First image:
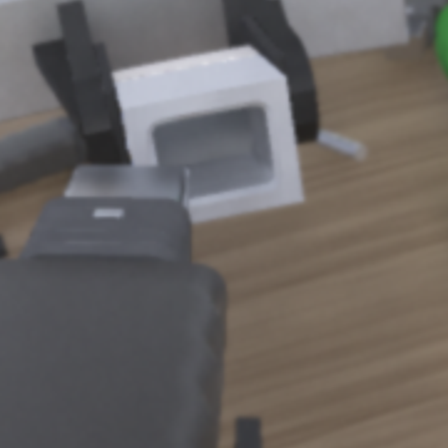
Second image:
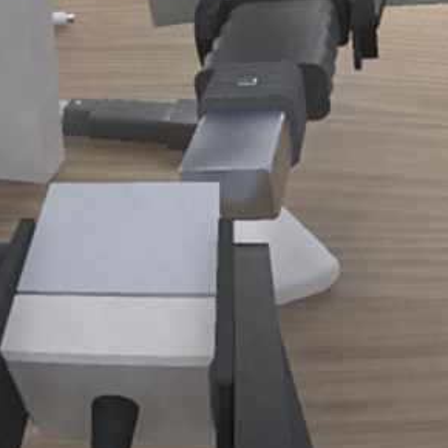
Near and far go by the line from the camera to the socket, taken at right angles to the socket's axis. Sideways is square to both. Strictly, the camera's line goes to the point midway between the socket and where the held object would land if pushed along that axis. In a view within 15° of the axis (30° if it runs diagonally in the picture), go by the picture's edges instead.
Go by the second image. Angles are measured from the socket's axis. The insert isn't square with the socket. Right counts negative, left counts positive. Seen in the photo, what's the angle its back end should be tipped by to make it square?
11°

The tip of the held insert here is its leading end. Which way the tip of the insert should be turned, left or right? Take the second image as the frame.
It should be turned to the right.

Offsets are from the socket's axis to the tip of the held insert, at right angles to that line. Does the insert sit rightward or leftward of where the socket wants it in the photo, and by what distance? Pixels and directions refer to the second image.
Rightward, 10 mm
